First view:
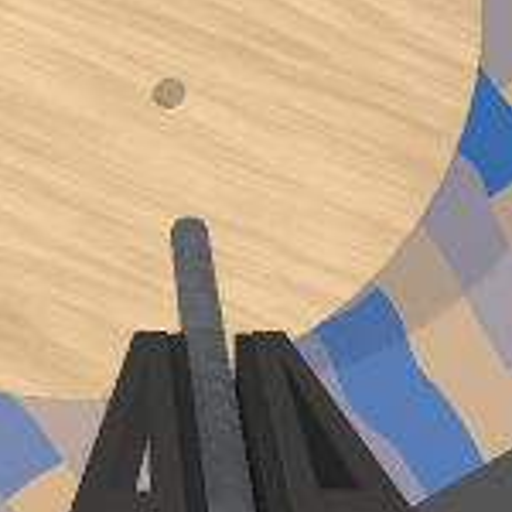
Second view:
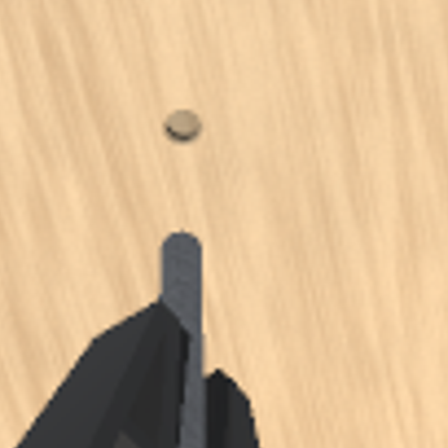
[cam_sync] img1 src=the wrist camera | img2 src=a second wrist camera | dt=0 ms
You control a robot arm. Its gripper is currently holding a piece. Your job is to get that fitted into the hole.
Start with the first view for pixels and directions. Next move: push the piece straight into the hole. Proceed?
Yes. It's lined up and straight, so push it straight in.
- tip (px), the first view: [189, 234]
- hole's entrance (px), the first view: [170, 95]
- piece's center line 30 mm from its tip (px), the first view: [215, 428]
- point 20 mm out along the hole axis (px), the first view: [179, 162]
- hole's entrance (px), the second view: [183, 126]
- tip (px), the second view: [181, 249]
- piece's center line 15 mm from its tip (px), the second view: [180, 316]
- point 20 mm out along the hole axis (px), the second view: [182, 187]
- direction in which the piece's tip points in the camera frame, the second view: [-0.07, -0.37, 0.92]
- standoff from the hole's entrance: 37 mm
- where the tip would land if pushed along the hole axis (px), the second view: [183, 126]
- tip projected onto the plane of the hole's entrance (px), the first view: [170, 95]
